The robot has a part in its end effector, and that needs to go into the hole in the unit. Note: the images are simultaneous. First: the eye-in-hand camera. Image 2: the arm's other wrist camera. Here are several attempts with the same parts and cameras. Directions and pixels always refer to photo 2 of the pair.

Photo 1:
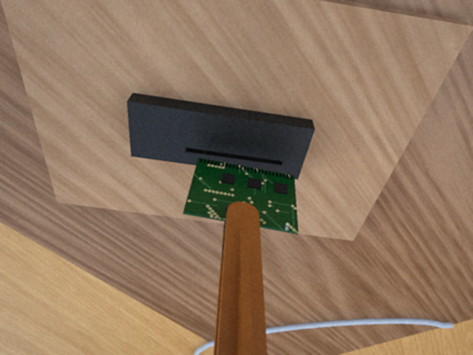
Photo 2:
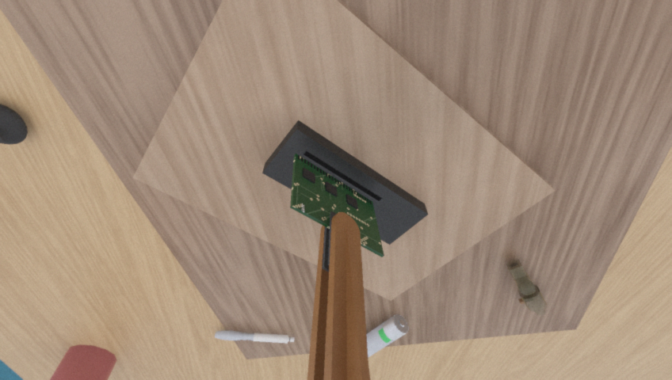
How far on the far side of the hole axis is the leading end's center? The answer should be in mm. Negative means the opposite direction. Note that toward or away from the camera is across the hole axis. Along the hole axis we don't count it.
-5

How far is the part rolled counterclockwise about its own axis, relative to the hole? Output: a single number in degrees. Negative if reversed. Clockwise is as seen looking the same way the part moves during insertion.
-2

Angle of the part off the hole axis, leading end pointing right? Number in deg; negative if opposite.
-3

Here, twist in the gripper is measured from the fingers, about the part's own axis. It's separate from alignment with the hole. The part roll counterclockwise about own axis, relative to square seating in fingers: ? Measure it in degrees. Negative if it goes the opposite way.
+2

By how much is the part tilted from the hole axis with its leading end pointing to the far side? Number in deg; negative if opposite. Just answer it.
0

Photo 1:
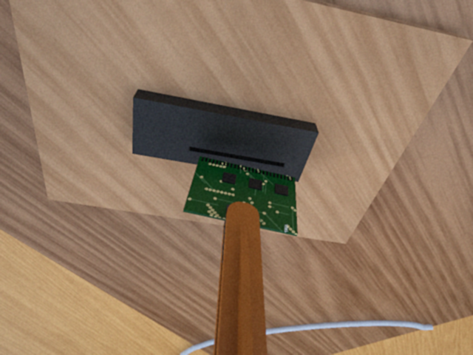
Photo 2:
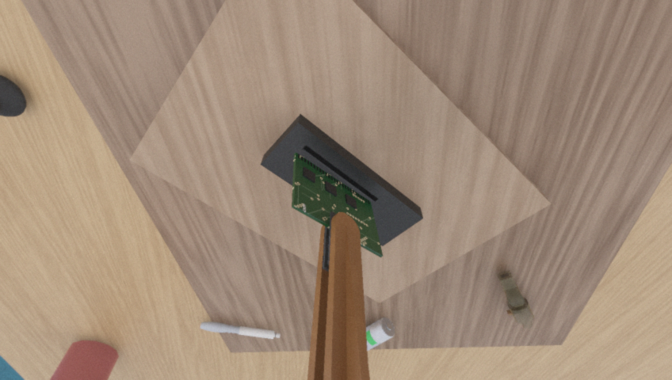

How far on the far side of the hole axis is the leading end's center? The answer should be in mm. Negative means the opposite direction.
-3

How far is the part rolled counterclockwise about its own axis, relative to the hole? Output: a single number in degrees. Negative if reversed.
0

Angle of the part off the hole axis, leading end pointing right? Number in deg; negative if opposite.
-6

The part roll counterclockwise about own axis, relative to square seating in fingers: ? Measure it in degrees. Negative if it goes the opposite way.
0

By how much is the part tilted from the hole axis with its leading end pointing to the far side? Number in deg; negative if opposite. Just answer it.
-1

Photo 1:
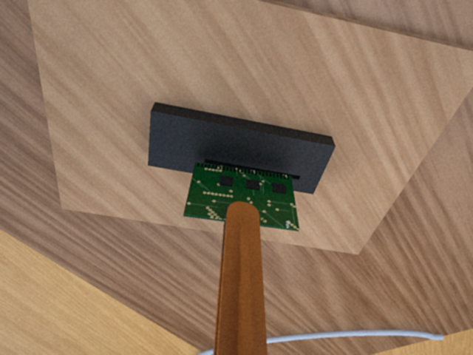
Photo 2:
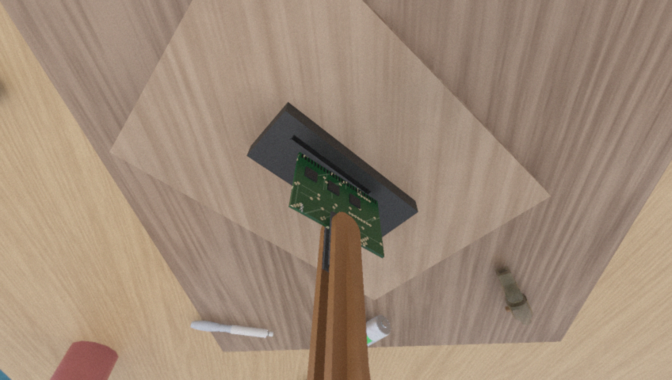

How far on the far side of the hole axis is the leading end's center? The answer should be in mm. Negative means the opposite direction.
+5

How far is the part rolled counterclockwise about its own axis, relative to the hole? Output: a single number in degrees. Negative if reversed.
+3

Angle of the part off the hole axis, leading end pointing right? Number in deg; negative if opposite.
0

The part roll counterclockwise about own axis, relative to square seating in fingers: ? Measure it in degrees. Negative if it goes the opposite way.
+3

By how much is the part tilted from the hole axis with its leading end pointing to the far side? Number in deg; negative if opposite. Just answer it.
-1

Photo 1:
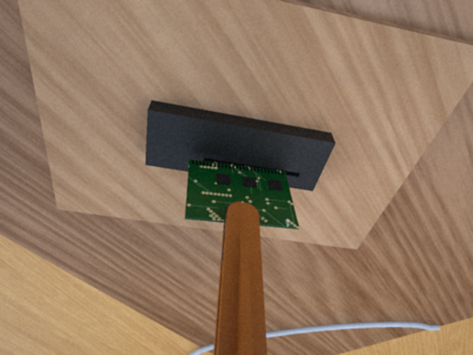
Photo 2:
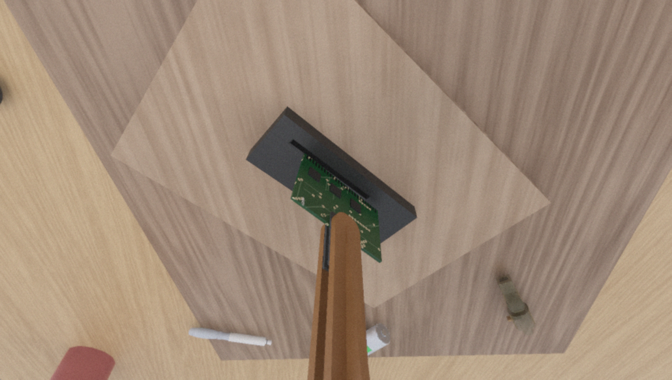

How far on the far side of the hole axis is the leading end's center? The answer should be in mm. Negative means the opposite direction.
+6

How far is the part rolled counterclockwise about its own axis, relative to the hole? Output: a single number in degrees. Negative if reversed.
0

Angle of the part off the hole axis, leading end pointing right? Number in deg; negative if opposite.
+1

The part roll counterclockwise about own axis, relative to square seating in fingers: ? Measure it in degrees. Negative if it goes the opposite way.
0

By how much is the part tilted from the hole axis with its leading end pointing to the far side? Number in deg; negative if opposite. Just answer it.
+4

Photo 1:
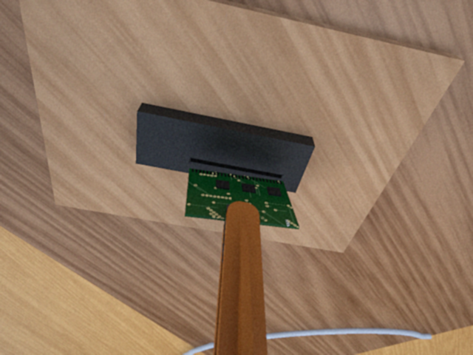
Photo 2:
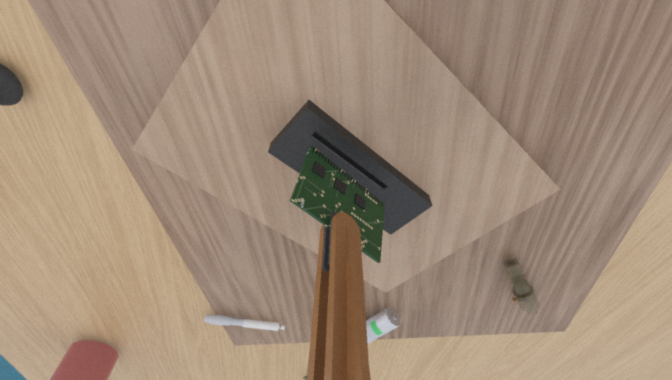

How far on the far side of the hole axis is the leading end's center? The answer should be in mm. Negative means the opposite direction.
+2

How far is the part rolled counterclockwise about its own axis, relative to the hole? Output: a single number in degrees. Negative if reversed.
0

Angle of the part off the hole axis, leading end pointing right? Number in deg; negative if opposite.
+9

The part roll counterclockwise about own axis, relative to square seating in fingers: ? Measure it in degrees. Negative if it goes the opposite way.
0

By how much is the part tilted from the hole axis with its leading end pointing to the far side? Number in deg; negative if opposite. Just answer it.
-2

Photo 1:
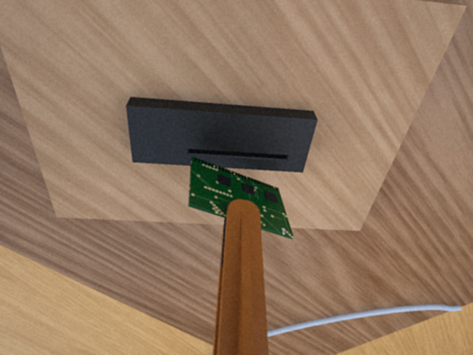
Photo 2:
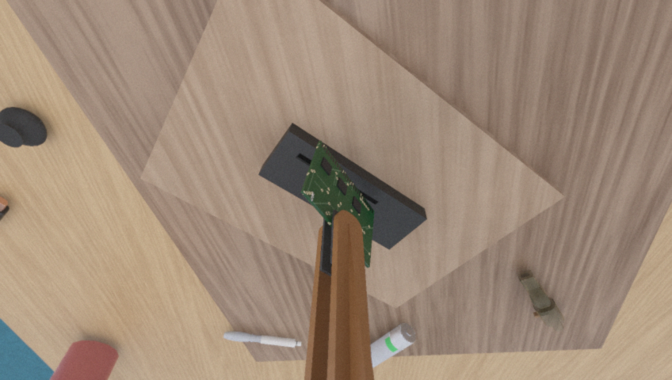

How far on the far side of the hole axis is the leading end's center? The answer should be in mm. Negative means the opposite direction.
-7

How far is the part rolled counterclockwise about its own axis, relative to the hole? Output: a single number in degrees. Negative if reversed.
-21

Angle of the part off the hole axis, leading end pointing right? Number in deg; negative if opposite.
+4

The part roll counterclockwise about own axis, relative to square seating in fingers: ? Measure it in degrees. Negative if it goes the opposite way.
-15

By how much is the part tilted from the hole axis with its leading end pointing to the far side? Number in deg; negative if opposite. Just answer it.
-2
